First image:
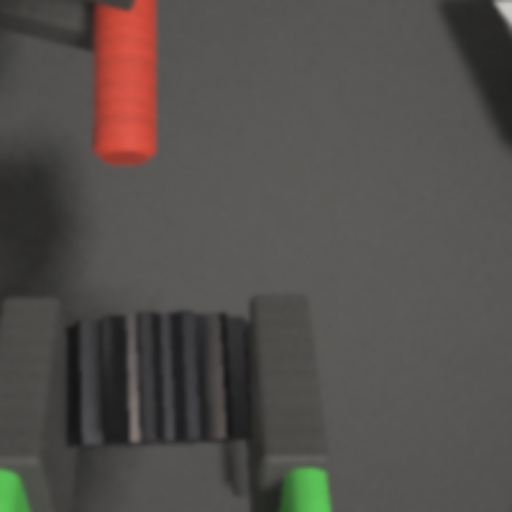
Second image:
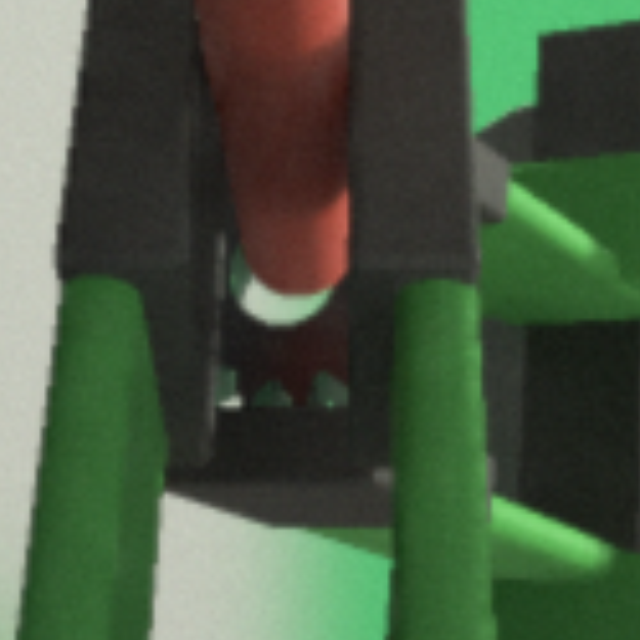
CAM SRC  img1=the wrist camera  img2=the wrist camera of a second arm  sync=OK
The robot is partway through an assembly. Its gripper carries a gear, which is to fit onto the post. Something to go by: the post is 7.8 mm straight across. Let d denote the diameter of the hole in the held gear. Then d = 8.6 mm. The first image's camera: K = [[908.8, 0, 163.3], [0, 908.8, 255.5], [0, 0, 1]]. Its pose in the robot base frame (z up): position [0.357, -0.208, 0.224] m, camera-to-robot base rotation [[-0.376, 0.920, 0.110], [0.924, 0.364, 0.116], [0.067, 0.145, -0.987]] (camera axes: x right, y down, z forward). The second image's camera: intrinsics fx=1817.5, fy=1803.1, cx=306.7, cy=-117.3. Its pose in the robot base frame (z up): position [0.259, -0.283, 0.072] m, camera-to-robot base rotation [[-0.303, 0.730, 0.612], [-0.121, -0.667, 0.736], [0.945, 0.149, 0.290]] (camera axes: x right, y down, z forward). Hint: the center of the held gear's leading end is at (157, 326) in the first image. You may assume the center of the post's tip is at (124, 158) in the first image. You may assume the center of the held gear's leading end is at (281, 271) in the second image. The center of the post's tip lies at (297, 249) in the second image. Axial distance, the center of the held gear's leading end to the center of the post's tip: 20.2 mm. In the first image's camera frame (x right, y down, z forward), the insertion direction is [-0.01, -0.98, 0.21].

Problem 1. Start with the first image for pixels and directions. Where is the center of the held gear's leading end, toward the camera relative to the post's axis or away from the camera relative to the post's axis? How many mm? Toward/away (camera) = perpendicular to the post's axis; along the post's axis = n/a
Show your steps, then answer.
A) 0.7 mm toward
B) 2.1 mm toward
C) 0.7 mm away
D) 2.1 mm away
The first image: leading end at (157, 326), post at (124, 158)
The second image: leading end at (281, 271), post at (297, 249)
Let g be the gap along the axis, d the offset away from the first image's camera, and s the offset to the right in the first image
s ≈ 3.9 mm
In the first image it looks 19.8 mm out along the axis: 0.95 g + 0.31 d - 0.01 s = 19.8
In the second image it looks -1.5 mm across the axis (right is positive): -0.99 d + 0.14 s = -1.5
Solving: g = 20.2 mm, d = 2.1 mm
Final answer: D

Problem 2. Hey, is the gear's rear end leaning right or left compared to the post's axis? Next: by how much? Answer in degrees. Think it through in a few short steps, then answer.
Leading end at (157, 326)
10 mm back along its center line: (160, 411)
If it were straight, that would be at (157, 411)
The difference has a component of 2.9 px right
At about 8.58 px/mm, that's 2.9 / 8.58 = 0.3 mm
Its rear end leans asin(0.3 / 10) = 2° that way, so its leading end points left
Final answer: right, 2°

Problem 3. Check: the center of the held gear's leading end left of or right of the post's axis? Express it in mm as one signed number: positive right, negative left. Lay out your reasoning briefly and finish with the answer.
Leading end at (157, 326), post at (124, 158)
Gap along the axis ≈ 20.2 mm
Pushed straight on, it lands at (156, 163)
Its miss has a component of 31.7 px right
Scale that way ≈ 8.17 px/mm
Offset = 31.7 / 8.17 = 3.9 mm
Final answer: +3.9

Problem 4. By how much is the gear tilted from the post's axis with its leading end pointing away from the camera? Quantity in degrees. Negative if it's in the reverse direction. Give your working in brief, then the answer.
If it were straight, the gear would be seen about 82° from end-on
It's seen about 81° from end-on
Its rear end leans 82 - 81 = 1° toward the camera, so its leading end points away from the camera
Final answer: +1
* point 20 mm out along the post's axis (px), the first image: (124, 321)
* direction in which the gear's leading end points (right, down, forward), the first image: [-0.04, -0.97, 0.23]
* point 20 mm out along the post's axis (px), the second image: (304, 317)
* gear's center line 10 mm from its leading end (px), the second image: (288, 298)
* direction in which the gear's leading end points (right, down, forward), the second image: [-0.04, -0.44, -0.90]
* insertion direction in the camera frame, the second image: [-0.02, -0.47, -0.88]
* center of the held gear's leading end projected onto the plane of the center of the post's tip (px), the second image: (271, 196)

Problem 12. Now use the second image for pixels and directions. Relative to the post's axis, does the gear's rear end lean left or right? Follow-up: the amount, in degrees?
right, 1°
